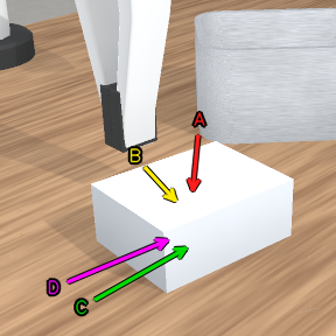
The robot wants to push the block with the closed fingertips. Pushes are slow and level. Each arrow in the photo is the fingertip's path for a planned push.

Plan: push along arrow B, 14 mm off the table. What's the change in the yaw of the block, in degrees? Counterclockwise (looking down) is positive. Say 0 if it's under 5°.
0
